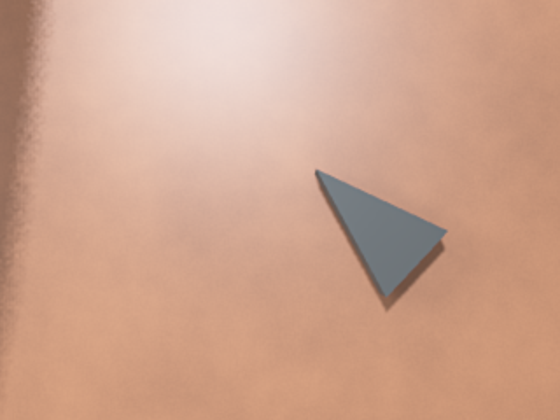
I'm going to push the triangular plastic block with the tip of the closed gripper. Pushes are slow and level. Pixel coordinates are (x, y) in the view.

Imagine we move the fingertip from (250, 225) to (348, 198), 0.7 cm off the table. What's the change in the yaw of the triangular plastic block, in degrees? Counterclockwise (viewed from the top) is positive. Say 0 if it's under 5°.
-28
